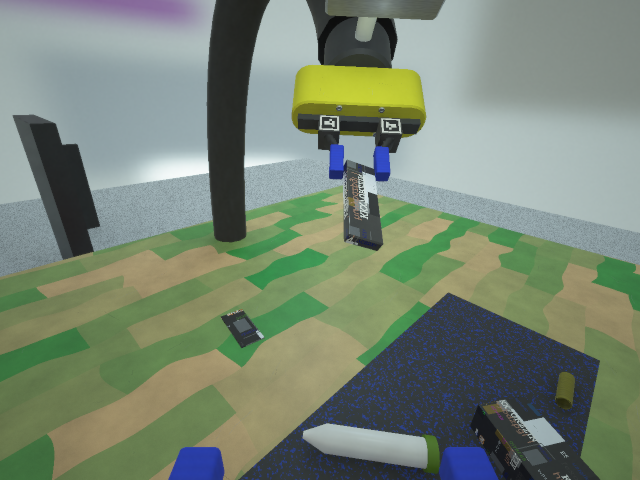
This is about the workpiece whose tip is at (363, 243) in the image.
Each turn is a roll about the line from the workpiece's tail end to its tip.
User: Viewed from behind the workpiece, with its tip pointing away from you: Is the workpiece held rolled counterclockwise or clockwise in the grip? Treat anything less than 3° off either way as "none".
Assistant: counterclockwise
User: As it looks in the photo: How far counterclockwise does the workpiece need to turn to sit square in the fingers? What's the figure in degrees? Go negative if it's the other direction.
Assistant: 18
